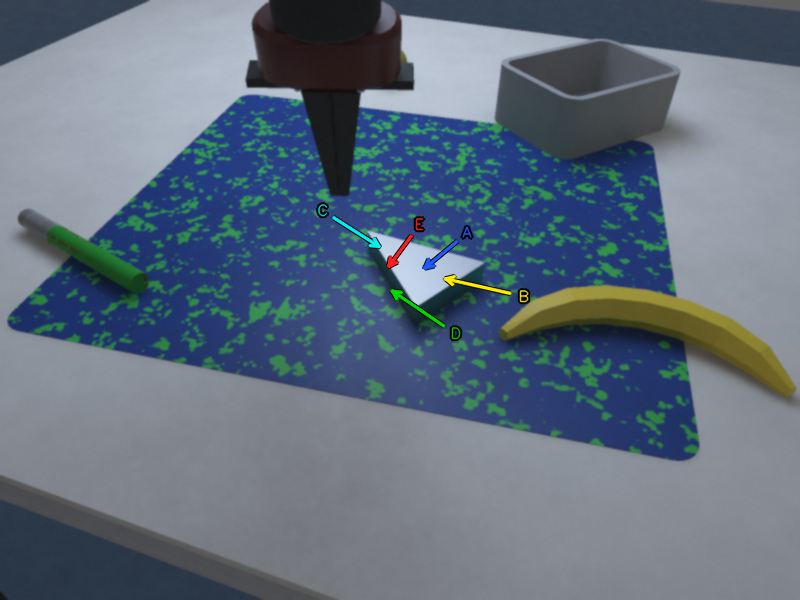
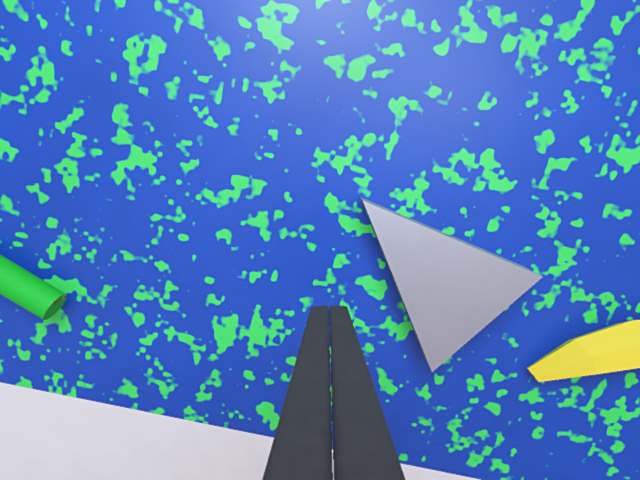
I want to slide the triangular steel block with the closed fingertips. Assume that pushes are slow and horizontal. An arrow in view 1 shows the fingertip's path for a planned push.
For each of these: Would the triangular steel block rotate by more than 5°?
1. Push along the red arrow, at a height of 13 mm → Yes
